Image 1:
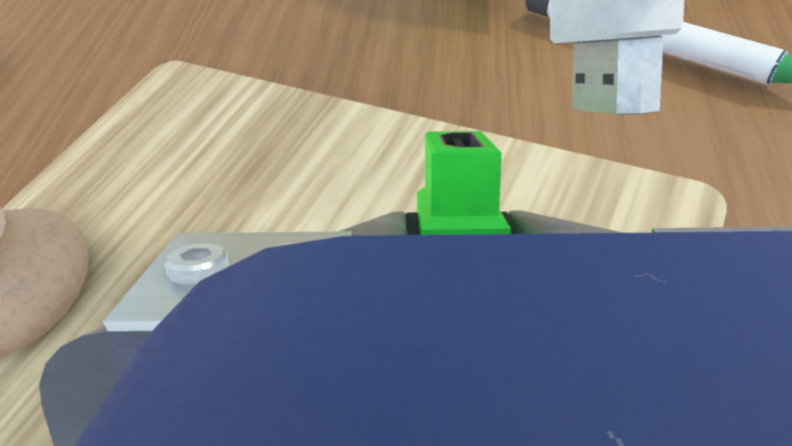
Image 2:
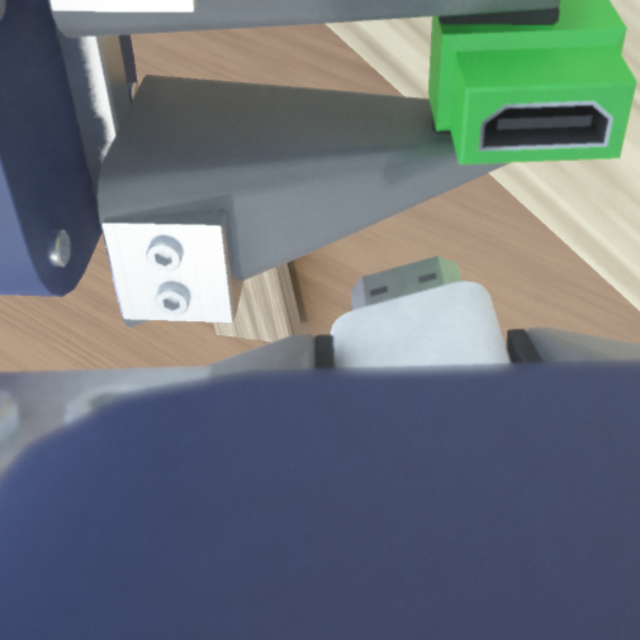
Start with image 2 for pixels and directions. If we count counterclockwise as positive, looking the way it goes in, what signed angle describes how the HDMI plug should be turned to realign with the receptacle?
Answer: -16°
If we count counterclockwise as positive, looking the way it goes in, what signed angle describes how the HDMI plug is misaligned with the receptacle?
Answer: 16°
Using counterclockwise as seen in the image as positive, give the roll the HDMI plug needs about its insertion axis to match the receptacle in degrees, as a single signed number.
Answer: -16
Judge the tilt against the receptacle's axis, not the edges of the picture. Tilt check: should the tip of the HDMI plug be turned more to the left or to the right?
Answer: right
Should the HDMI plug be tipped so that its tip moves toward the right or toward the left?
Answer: Its tip should move toward the right.
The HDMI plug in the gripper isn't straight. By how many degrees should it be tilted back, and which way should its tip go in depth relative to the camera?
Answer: 3°, tip toward the camera
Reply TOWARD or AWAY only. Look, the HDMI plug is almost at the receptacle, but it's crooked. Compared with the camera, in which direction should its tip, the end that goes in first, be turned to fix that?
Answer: TOWARD
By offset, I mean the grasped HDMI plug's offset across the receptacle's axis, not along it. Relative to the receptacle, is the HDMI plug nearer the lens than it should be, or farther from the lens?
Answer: Farther
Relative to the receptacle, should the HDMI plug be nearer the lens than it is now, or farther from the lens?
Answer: Nearer
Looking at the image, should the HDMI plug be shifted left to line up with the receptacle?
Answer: No
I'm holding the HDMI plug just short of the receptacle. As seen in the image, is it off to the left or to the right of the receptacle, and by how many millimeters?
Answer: To the left, 21.1 mm
